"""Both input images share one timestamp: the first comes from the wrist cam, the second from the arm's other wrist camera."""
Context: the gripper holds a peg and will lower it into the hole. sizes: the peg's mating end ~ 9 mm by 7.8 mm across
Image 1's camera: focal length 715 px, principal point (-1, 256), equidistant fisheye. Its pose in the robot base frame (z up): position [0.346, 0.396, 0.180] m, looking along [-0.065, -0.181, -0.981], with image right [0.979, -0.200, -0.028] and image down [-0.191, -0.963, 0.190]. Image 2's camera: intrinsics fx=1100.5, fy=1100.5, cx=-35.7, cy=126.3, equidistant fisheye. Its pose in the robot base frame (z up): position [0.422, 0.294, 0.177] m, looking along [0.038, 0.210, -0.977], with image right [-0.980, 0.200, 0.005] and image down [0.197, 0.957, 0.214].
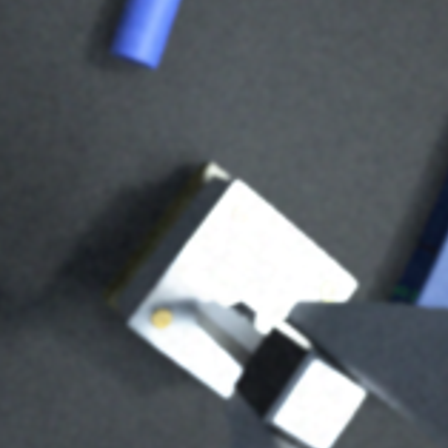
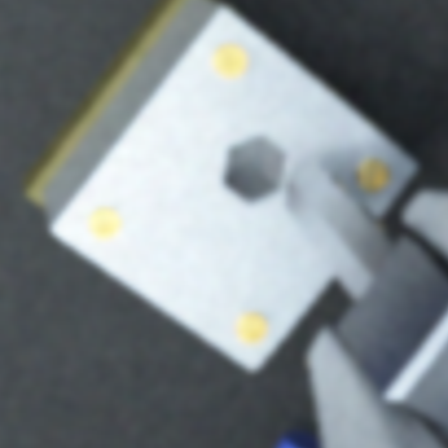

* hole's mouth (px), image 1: (237, 321)
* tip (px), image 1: (212, 316)
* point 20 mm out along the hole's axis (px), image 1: (265, 348)
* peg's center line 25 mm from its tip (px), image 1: (248, 346)
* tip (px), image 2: (311, 192)
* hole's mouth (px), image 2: (256, 170)
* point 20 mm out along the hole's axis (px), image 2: (295, 208)
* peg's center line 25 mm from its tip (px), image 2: (365, 254)
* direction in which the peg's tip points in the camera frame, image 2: [0.02, -0.25, 0.97]
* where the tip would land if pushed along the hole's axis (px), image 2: (303, 185)
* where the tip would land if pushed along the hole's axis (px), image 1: (207, 311)
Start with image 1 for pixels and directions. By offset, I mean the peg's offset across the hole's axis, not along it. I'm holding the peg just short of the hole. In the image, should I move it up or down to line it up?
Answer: down
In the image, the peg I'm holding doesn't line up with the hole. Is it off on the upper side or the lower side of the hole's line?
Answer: upper
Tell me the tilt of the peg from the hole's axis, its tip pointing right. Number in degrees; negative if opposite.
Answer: -1
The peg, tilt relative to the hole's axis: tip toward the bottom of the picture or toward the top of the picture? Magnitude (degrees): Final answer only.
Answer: down, 2°
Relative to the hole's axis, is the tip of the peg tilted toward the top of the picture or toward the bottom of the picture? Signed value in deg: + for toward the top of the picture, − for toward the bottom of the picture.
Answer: -2
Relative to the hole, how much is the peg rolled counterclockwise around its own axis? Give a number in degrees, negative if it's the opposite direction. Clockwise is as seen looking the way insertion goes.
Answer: 4
